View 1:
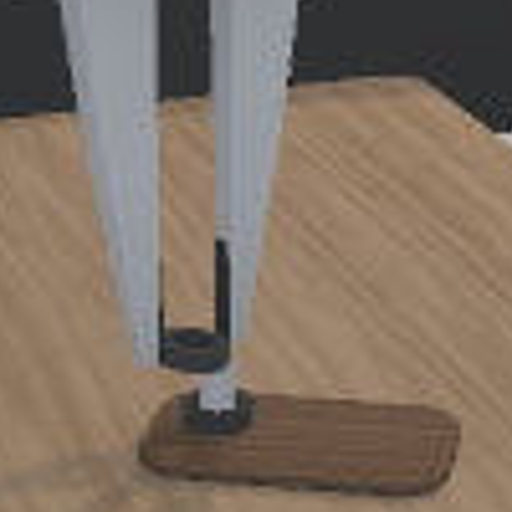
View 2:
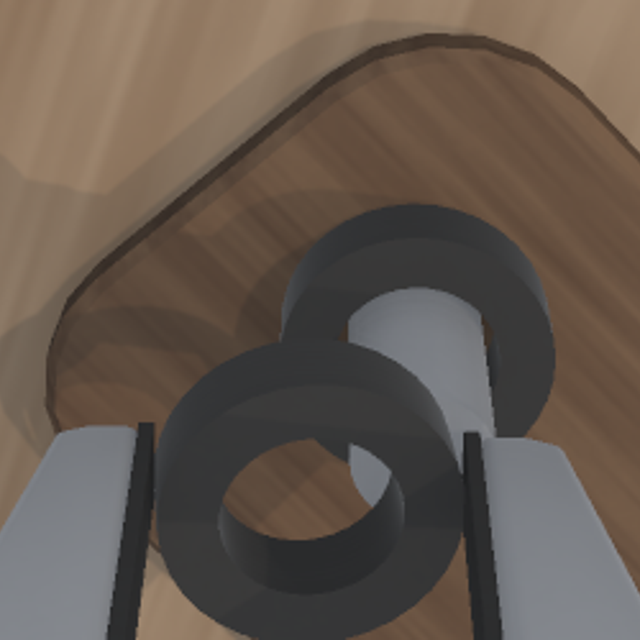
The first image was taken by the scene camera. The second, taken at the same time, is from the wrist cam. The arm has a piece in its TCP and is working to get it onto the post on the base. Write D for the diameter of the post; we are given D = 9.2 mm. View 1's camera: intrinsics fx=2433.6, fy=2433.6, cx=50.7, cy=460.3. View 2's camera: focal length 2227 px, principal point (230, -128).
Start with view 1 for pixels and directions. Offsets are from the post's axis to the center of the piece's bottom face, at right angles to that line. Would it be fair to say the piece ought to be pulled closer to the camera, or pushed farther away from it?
pushed

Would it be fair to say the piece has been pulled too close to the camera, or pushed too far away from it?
pulled

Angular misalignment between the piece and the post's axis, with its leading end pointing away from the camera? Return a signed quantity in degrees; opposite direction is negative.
-1.9

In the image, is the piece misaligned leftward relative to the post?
Yes

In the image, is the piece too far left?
Yes

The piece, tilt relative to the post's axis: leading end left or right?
left

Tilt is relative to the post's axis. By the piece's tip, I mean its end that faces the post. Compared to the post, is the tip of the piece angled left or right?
Left.
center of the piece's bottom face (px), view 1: (191, 360)
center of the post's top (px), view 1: (217, 358)
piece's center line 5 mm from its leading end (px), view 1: (193, 341)
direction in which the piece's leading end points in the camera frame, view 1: [-0.08, 0.91, 0.41]
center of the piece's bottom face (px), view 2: (303, 465)
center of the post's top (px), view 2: (424, 461)
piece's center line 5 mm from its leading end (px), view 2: (311, 515)
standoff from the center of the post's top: 1.2 mm
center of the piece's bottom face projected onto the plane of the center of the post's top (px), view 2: (303, 453)
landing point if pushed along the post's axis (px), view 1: (191, 364)

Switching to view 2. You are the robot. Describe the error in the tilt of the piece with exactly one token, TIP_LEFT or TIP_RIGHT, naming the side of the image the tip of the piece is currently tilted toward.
TIP_LEFT

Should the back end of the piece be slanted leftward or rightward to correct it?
It should be slanted leftward.
